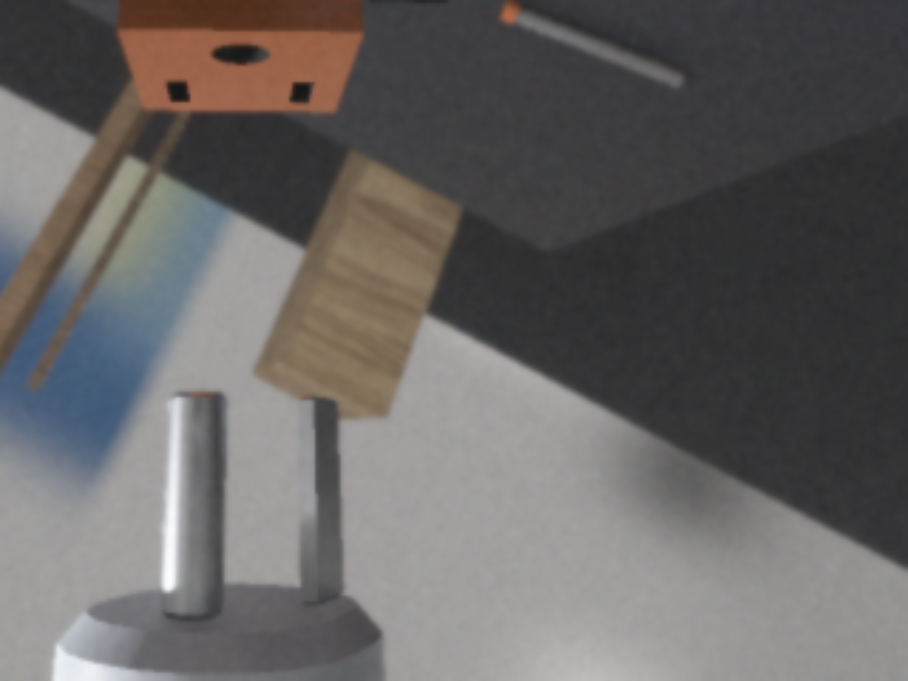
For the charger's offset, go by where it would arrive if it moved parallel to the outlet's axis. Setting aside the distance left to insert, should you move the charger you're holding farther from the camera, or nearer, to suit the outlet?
Nearer

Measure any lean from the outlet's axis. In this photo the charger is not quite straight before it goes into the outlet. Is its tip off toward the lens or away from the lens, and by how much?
Away from the lens, 3.0°

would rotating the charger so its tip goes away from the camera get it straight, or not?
no
